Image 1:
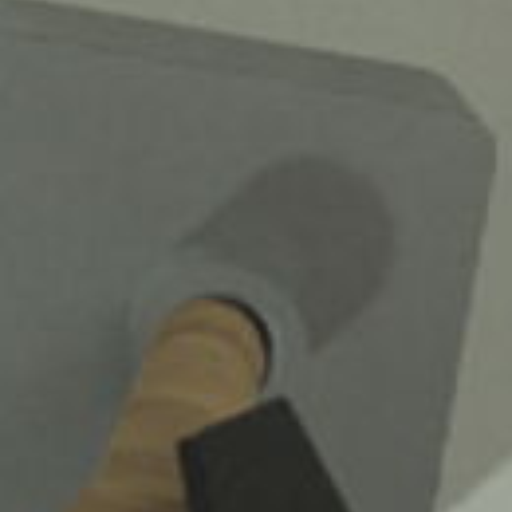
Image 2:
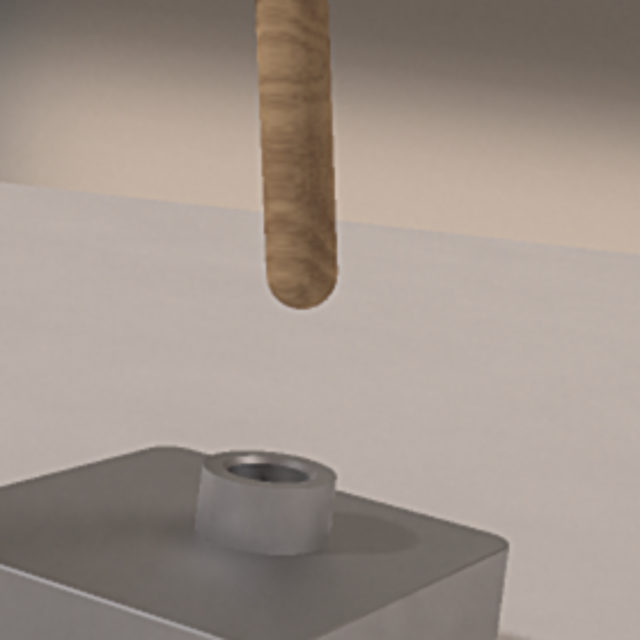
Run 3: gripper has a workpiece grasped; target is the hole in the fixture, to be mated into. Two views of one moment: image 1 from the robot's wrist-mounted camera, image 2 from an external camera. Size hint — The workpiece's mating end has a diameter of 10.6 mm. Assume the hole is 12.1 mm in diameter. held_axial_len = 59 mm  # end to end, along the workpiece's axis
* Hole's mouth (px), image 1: (219, 354)
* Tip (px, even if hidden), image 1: (213, 338)
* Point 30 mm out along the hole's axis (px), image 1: (230, 465)
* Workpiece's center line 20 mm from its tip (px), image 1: (186, 425)
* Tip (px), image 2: (303, 308)
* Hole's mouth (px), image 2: (269, 469)
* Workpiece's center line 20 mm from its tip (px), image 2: (298, 173)
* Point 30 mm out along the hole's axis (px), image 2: (293, 264)
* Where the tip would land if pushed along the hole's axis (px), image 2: (285, 454)
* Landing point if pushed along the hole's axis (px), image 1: (206, 270)
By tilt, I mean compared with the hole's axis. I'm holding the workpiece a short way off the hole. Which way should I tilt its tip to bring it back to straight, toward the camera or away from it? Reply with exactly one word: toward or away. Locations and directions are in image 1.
away
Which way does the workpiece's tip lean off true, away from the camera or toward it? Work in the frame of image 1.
Toward
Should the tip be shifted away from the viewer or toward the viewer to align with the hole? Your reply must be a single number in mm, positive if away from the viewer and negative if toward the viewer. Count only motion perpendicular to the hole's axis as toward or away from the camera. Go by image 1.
9
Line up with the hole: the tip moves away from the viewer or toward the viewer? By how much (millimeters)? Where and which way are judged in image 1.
9 mm away
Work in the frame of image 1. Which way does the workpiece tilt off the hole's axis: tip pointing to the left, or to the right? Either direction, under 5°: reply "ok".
Right
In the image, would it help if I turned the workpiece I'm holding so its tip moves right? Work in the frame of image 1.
No
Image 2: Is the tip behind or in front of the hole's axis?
Behind
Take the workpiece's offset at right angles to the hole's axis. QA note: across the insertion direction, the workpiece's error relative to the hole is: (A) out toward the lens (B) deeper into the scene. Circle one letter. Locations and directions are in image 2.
B
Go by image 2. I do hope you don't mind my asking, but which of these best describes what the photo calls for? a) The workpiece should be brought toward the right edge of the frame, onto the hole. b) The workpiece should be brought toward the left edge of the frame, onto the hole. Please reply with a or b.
b
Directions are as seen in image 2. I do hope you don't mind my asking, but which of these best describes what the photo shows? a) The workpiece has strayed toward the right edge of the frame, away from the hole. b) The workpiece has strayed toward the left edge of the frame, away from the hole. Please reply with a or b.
a
